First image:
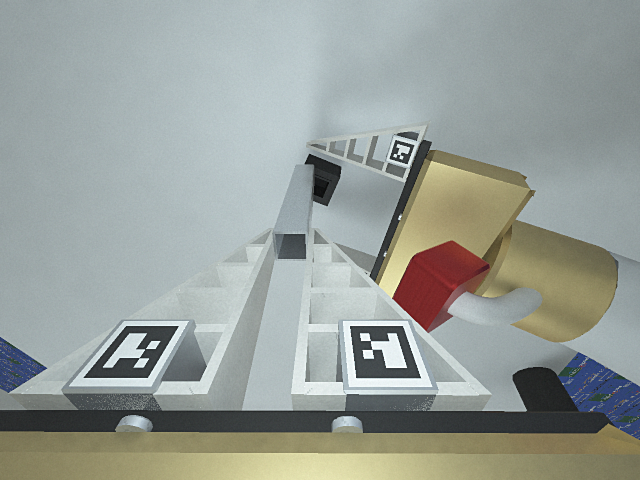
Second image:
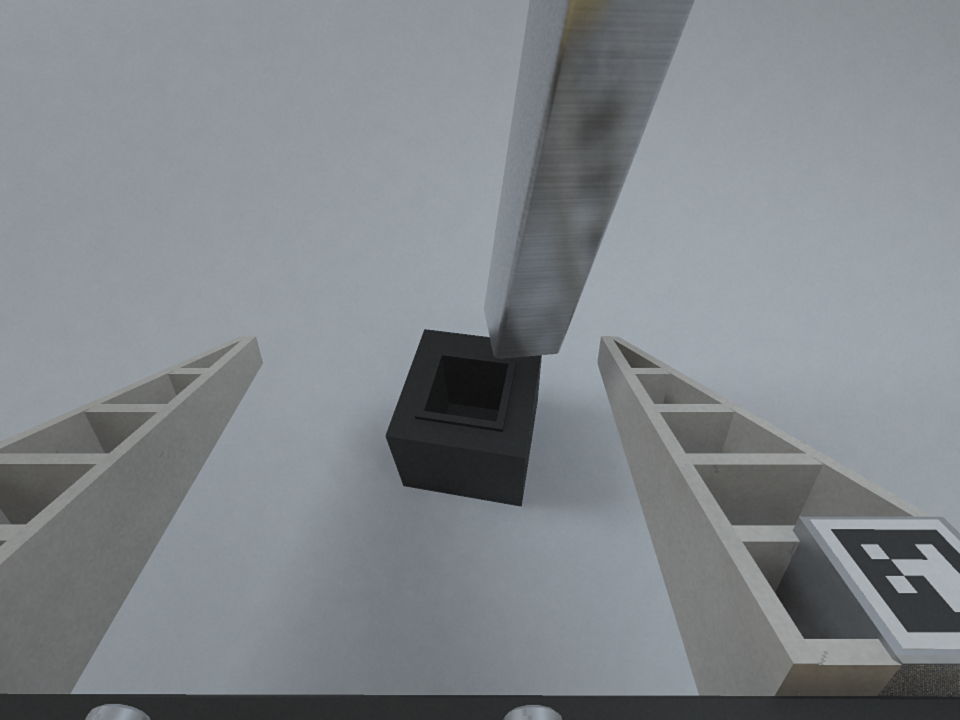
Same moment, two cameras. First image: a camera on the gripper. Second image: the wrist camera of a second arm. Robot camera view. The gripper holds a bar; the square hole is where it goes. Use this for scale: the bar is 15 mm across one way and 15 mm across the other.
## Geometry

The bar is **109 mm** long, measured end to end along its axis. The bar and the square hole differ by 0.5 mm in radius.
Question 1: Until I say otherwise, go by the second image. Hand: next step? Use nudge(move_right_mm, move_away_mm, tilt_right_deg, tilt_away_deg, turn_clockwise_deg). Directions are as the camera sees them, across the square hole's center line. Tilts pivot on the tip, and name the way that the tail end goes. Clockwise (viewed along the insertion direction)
nudge(-12.3, -10.9, -7, 5, 21)
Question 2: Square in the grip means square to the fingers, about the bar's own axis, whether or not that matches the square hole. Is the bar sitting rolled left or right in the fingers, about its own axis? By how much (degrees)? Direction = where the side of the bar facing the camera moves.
0°
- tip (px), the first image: (305, 174)
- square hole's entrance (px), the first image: (317, 187)
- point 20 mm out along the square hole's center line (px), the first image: (314, 198)
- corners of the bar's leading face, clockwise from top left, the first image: (295, 164), (314, 164), (314, 183), (296, 183)
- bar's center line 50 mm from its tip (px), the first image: (300, 196)
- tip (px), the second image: (520, 329)
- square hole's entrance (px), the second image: (467, 386)
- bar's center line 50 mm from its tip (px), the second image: (575, 115)
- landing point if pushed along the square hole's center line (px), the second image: (520, 348)
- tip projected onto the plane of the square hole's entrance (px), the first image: (306, 170)
